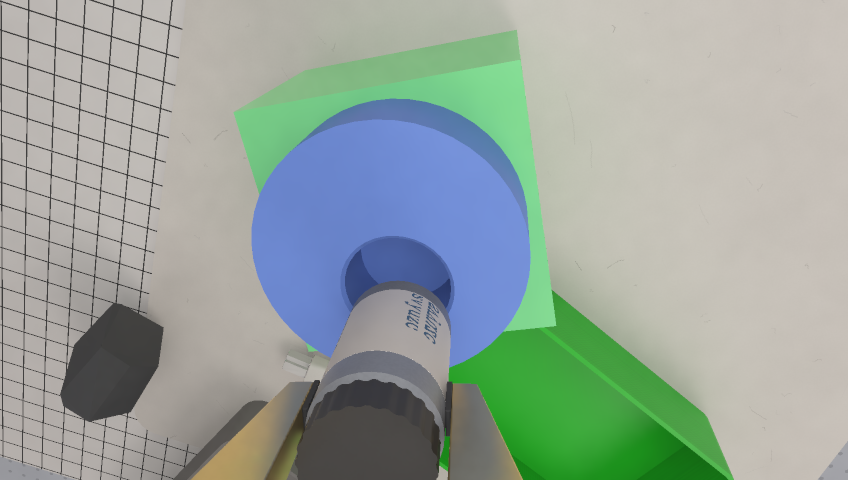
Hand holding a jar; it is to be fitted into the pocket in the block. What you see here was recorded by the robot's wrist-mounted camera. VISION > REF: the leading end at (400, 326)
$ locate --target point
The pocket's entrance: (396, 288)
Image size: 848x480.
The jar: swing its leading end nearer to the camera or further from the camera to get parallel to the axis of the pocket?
nearer

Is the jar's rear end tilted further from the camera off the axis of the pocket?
no

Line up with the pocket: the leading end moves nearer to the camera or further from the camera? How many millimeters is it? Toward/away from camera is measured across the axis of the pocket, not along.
12.1 mm nearer

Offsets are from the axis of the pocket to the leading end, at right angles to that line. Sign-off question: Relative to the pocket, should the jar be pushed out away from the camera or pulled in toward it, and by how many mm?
In toward the camera, 12.1 mm

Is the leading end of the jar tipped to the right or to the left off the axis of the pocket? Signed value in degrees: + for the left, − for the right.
1
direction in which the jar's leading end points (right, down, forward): [0.07, -0.30, 0.95]
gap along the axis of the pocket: 4.2 mm
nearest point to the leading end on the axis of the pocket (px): (395, 294)
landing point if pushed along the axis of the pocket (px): (401, 320)
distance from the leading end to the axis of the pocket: 13.1 mm
